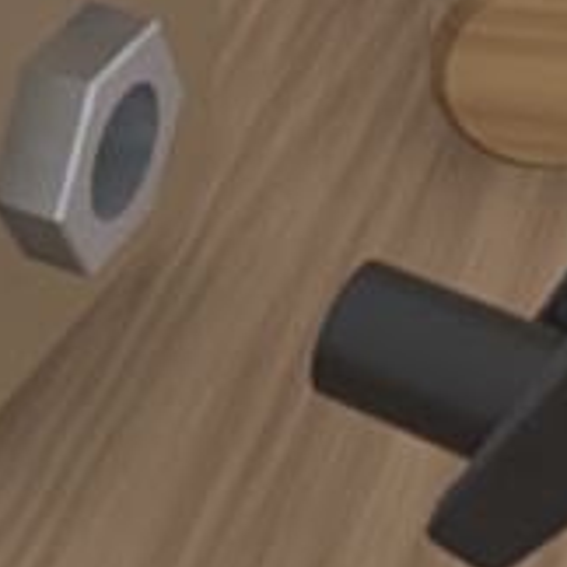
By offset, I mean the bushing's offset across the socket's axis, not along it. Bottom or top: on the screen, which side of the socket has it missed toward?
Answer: bottom
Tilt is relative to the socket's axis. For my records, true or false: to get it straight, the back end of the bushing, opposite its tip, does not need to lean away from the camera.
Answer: False
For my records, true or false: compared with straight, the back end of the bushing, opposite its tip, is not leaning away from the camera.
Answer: True
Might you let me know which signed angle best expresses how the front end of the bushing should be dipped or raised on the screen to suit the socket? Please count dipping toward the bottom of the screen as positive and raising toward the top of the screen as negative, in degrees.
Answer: +4°
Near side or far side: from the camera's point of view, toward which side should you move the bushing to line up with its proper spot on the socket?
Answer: Near side
